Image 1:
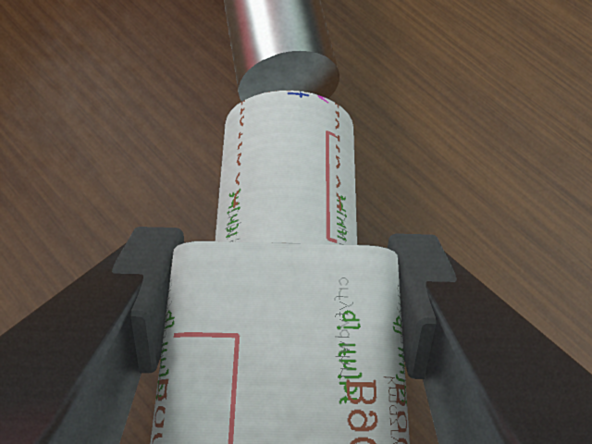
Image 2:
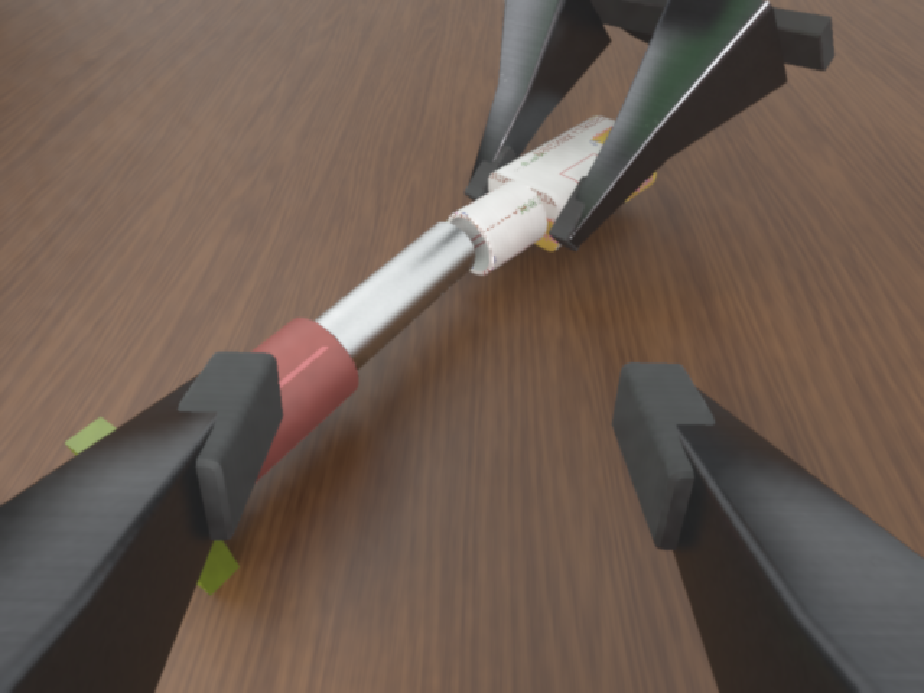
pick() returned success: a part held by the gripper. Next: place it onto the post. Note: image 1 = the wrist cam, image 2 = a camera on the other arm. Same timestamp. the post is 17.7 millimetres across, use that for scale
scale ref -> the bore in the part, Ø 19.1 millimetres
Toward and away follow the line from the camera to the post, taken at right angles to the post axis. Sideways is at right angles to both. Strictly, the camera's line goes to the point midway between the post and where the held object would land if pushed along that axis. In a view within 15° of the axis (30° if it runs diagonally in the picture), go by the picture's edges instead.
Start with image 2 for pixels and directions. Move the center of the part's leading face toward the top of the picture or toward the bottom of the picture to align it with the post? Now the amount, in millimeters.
3 mm up

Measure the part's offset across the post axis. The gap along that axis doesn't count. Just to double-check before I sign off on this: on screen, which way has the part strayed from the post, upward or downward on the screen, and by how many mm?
Downward, 3 mm

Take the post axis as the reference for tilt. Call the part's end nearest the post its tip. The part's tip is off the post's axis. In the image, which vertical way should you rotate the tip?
Down

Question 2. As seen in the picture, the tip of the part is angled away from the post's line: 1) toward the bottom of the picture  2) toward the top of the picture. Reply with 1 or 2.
2

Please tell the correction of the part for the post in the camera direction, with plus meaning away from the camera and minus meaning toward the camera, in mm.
-1 mm

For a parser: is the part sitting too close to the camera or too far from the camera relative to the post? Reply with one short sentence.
It is too far from the camera.

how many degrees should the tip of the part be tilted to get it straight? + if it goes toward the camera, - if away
+8°

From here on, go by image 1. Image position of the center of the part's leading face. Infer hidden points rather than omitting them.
(289, 129)

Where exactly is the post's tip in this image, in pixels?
(289, 86)

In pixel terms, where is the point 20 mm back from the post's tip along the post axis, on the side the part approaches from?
(310, 189)

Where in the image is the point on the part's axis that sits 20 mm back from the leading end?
(286, 237)

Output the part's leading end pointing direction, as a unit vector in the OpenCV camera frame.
[0.02, -0.92, 0.39]

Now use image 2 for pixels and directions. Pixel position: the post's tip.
(452, 247)

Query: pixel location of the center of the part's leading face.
(468, 245)

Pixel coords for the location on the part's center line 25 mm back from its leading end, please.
(522, 211)

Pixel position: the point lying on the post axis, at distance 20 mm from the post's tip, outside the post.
(488, 216)

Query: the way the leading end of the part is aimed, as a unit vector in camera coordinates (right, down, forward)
[-0.73, 0.52, -0.45]

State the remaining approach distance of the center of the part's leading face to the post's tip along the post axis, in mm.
7 mm

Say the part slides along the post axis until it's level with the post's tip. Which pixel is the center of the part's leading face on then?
(456, 255)

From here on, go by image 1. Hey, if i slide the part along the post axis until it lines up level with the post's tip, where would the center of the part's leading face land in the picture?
(282, 97)

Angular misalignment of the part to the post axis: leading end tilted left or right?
Right

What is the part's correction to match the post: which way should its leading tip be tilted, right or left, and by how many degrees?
Left, 11 degrees
